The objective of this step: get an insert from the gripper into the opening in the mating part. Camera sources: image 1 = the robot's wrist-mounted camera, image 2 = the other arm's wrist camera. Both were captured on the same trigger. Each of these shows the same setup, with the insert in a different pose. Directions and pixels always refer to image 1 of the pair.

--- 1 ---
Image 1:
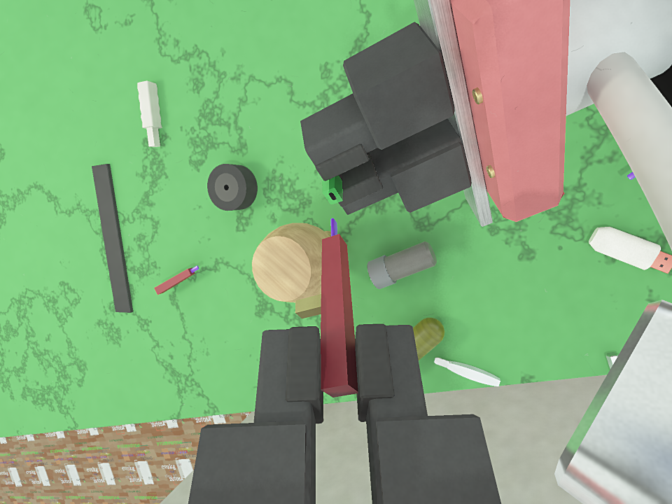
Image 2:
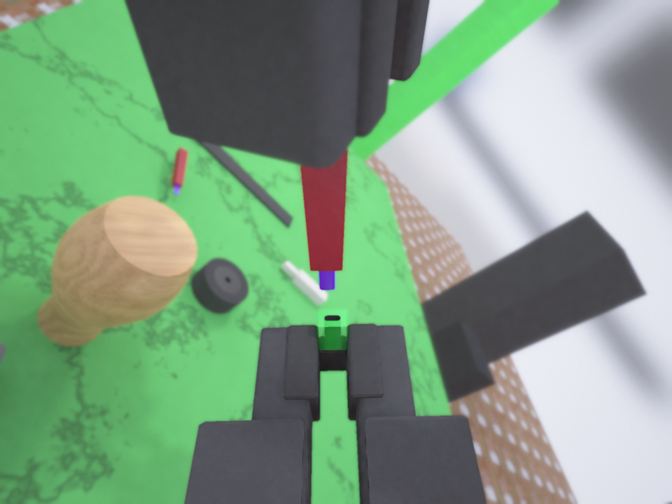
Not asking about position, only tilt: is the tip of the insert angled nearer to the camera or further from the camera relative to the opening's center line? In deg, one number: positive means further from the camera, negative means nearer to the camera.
1
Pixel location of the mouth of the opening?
(332, 196)
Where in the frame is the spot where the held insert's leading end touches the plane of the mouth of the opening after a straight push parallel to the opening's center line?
(333, 198)

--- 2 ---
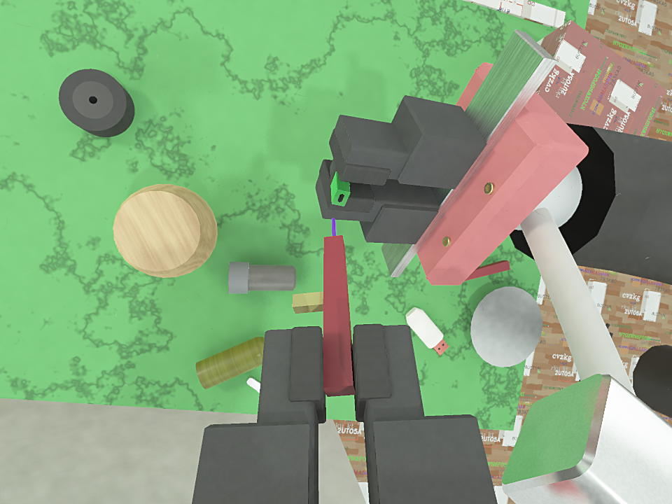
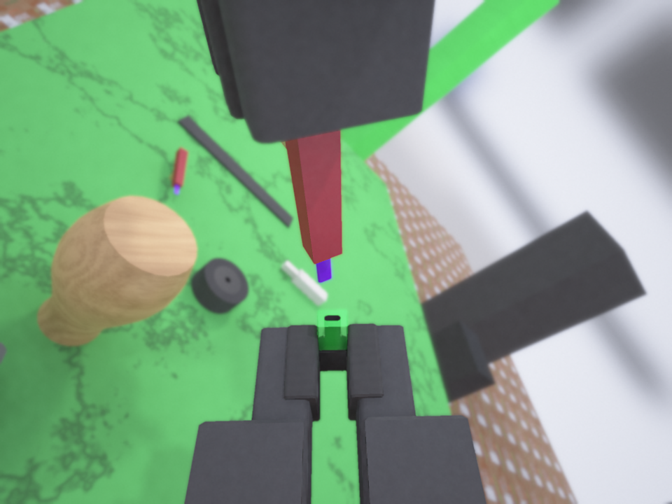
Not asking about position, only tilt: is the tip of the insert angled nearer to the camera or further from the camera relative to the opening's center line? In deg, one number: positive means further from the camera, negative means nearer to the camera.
-2
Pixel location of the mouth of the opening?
(340, 198)
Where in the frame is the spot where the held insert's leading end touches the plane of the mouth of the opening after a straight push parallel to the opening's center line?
(332, 199)

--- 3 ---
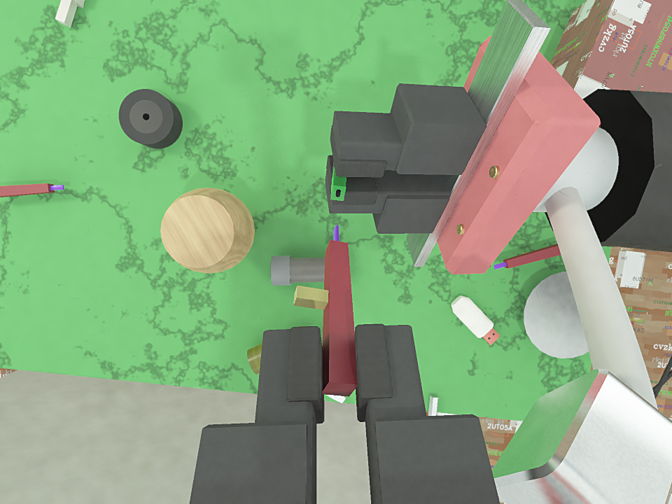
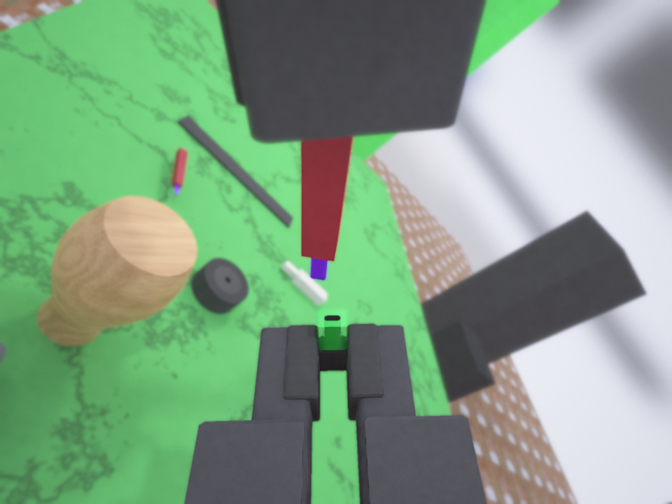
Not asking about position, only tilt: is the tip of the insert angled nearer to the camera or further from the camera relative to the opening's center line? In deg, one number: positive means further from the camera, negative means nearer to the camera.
5
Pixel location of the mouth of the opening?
(338, 193)
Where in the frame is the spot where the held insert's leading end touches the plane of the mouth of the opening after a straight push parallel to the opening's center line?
(337, 198)
